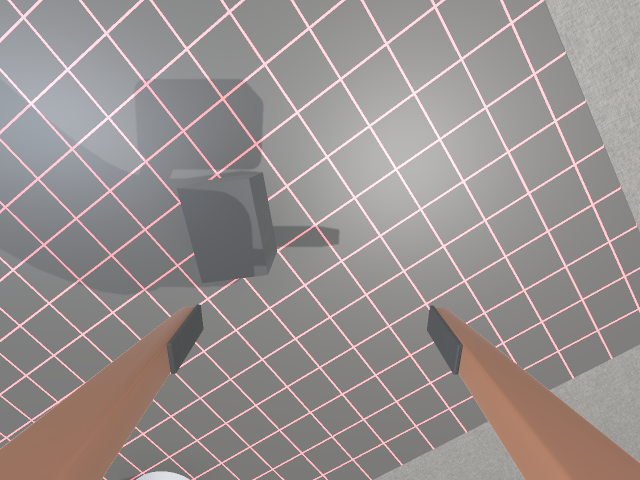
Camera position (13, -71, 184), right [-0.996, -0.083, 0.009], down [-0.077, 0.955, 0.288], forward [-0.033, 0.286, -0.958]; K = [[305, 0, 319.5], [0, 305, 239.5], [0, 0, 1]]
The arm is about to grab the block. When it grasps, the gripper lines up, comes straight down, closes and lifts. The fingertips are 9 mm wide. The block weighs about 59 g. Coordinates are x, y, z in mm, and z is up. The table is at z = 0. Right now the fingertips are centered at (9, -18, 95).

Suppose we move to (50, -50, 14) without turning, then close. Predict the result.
It's held firmly, and lifts cleanly.

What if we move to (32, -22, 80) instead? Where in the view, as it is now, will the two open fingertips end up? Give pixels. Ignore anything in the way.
(154, 281) and (354, 283)

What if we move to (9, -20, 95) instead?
(203, 311) and (428, 312)

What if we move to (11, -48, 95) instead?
(195, 228) and (441, 230)
